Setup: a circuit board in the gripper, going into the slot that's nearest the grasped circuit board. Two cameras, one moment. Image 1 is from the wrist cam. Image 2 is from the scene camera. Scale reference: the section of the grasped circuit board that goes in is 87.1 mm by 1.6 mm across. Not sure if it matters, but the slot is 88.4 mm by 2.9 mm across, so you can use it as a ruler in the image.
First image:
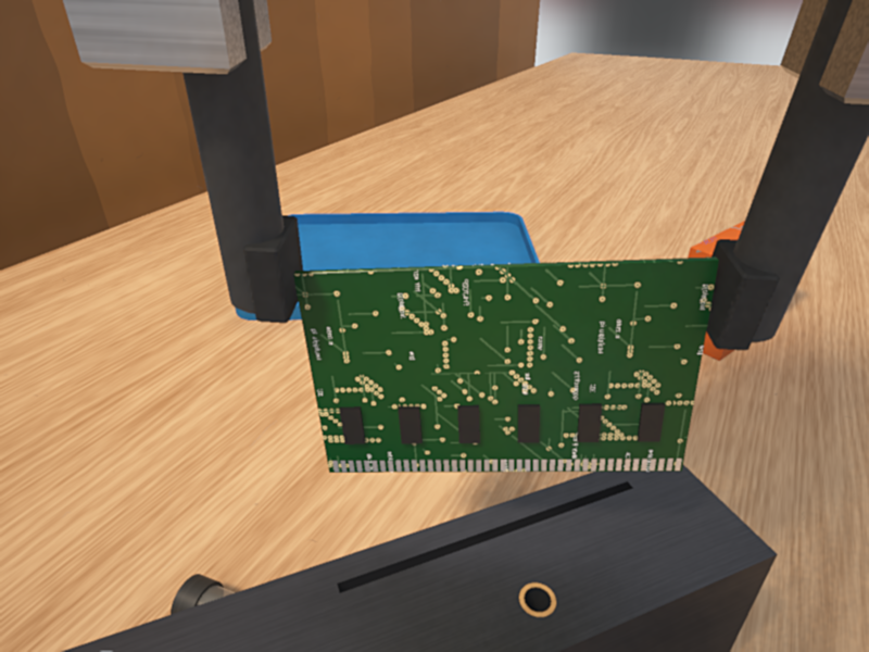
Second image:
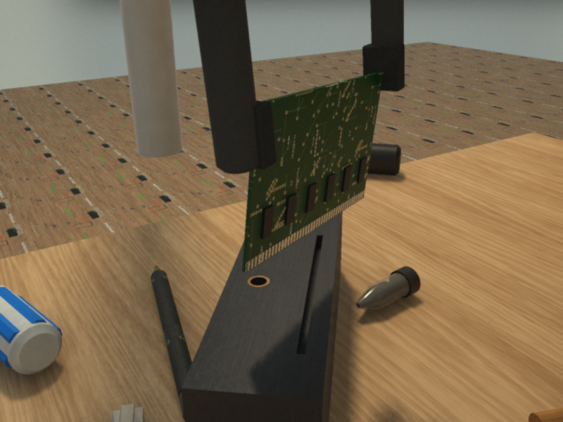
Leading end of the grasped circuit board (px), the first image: [501, 470]
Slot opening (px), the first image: [497, 532]
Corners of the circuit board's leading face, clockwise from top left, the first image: [338, 468], [671, 467], [673, 471], [337, 473]
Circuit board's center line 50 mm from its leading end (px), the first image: [499, 286]
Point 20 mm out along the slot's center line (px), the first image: [501, 480]
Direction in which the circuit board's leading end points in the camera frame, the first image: [0.06, 0.89, 0.45]
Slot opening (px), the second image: [312, 284]
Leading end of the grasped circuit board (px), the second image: [312, 229]
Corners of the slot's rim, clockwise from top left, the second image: [316, 235], [323, 236], [305, 352], [296, 352]
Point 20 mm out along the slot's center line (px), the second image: [312, 238]
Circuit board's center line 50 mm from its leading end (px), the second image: [328, 98]
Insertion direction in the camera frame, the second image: [0.01, 0.92, 0.40]
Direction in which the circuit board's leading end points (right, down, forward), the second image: [-0.09, 0.91, 0.40]
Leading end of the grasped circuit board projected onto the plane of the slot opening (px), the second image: [311, 283]
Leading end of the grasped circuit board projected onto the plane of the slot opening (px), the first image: [496, 532]
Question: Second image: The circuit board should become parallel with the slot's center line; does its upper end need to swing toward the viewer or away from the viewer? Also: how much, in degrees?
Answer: 0 degrees
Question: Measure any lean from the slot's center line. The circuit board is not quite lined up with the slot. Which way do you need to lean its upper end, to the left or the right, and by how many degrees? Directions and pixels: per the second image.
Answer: To the left, 6°
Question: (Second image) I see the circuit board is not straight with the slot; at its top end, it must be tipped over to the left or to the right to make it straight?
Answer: It must be tipped to the left.
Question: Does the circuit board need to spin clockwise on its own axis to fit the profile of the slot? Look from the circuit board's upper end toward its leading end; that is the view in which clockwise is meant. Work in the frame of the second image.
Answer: No
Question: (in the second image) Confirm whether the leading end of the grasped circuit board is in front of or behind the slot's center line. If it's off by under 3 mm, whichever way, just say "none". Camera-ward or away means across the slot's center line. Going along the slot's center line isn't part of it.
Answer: none
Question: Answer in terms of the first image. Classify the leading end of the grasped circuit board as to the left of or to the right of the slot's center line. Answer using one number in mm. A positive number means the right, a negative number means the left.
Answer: -0.2
